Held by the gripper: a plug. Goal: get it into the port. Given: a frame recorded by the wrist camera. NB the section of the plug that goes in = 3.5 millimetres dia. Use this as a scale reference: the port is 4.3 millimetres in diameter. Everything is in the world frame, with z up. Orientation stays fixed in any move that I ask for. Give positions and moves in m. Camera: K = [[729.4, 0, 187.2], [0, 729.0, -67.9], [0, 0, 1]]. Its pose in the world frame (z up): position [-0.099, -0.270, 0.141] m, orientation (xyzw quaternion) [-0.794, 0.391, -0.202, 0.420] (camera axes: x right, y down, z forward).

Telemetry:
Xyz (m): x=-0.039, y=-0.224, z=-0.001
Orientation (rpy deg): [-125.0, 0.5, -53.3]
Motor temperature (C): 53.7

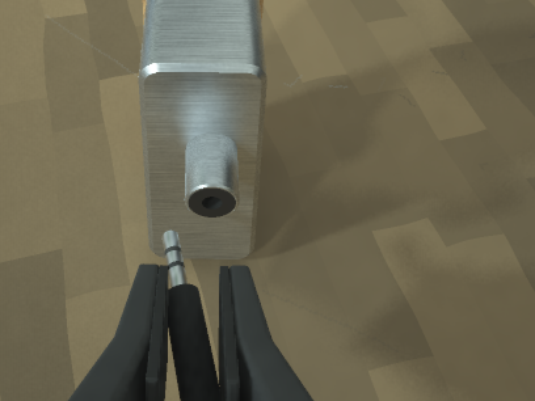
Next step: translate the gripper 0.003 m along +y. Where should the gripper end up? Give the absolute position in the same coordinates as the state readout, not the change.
x=-0.039, y=-0.221, z=-0.001
